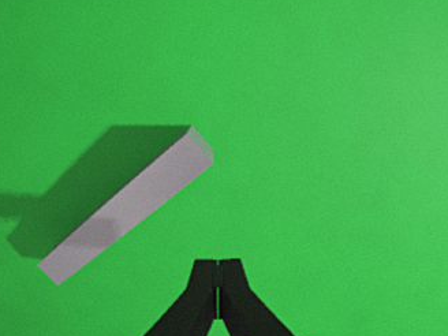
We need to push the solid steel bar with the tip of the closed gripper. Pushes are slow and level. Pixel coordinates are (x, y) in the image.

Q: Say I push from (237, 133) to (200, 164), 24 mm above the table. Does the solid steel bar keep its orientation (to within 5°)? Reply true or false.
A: true
